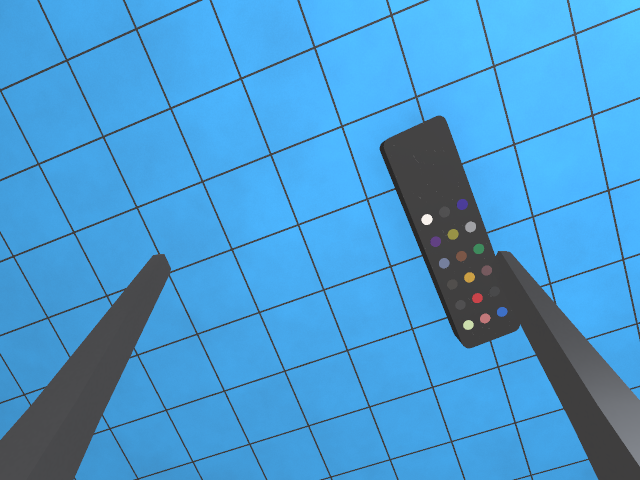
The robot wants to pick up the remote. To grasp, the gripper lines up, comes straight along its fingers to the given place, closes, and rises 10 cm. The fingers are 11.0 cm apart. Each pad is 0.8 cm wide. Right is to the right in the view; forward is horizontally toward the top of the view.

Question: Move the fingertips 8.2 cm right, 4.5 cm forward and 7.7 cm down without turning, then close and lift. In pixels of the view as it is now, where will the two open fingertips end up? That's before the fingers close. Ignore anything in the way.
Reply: (378, 145) and (584, 142)

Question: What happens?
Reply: The fingers miss it, and close on air.

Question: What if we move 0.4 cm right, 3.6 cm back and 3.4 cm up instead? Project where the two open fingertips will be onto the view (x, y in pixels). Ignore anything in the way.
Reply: (130, 431) and (567, 433)

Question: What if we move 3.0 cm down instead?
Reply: (202, 243) and (458, 240)
